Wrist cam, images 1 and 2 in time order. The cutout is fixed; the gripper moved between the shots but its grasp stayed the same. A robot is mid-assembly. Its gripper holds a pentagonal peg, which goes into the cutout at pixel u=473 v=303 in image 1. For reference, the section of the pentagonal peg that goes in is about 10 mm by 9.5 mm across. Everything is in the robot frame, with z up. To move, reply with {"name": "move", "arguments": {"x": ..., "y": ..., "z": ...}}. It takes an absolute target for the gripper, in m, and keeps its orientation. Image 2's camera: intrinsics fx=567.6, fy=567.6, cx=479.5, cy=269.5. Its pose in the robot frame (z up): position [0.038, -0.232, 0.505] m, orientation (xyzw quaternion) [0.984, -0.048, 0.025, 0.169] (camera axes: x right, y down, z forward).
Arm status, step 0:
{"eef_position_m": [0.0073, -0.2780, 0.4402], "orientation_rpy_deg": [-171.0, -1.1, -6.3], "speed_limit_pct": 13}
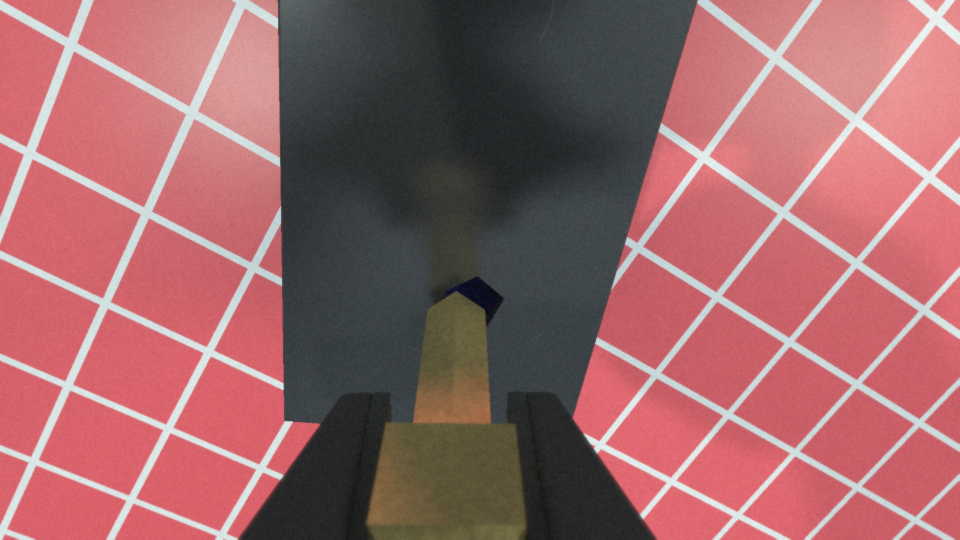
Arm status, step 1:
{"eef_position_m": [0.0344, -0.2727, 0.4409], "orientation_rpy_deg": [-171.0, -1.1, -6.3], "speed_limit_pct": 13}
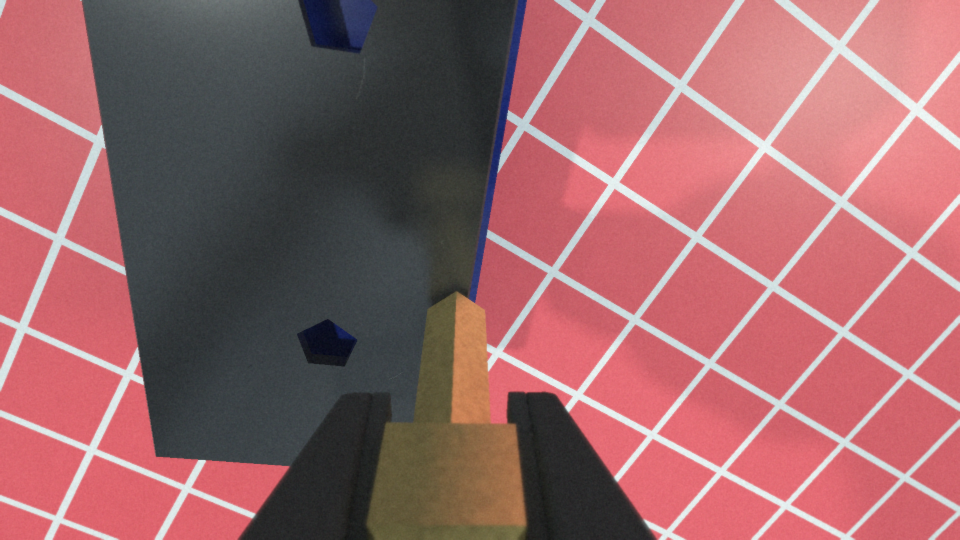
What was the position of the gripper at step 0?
[0.0073, -0.2780, 0.4402]
